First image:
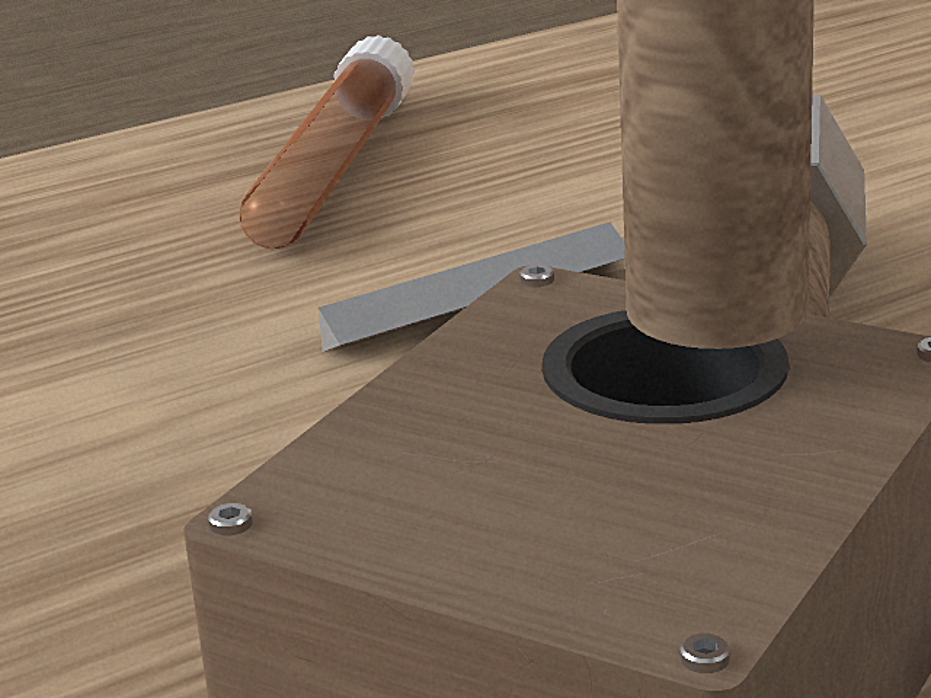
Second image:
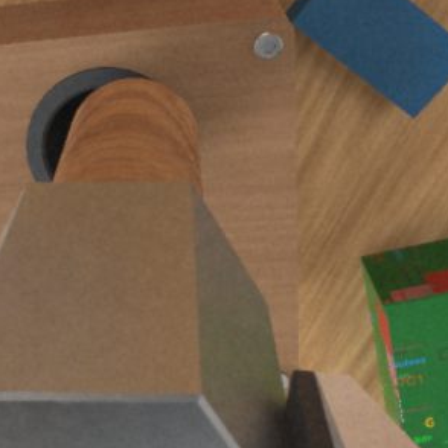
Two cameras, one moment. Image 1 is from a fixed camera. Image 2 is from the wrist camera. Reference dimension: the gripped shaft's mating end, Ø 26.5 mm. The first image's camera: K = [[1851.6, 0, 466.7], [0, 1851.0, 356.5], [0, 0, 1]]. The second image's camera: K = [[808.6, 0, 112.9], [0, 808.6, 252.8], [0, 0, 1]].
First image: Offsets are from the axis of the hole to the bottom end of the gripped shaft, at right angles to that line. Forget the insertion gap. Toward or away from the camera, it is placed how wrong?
Too far away from the camera

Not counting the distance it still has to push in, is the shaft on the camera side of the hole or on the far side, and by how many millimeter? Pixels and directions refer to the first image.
On the far side, 1 mm.

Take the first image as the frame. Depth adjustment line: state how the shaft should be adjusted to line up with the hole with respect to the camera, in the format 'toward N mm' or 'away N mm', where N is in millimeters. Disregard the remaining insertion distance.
toward 1 mm

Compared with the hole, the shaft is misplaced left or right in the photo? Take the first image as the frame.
Right

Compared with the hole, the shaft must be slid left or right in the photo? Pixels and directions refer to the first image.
Left

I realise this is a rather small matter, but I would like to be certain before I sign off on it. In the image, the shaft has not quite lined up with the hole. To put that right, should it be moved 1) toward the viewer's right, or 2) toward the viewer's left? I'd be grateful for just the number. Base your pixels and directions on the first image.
2
